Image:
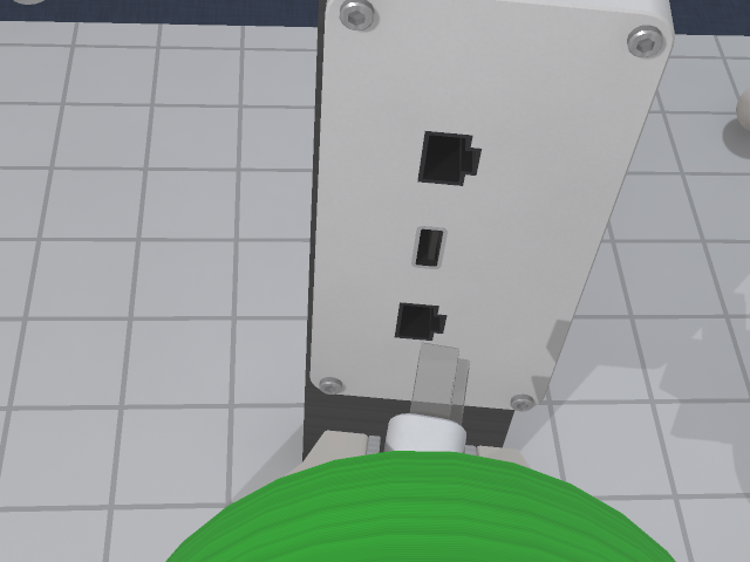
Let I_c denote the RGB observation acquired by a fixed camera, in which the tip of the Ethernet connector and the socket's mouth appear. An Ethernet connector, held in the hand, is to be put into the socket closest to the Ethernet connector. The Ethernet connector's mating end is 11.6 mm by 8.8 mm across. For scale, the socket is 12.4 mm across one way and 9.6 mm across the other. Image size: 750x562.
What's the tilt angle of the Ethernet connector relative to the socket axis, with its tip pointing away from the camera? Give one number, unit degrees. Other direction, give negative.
-4

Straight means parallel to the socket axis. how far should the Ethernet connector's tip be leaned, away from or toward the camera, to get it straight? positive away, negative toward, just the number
+4°

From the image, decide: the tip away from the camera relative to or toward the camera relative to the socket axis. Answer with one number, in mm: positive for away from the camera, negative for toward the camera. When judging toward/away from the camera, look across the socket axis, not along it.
6

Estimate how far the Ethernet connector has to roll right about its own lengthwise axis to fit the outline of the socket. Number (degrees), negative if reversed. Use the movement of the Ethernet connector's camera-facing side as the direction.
2

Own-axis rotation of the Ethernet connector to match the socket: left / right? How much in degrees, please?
Right, 2°

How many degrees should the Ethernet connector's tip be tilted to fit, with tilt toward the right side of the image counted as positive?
-6°
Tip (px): (437, 361)
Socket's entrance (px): (444, 159)
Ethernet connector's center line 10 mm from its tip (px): (430, 411)
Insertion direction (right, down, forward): [0.06, -0.79, 0.61]
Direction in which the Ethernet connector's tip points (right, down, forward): [0.16, -0.82, 0.55]
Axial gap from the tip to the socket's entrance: 44 mm
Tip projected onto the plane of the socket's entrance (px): (443, 179)
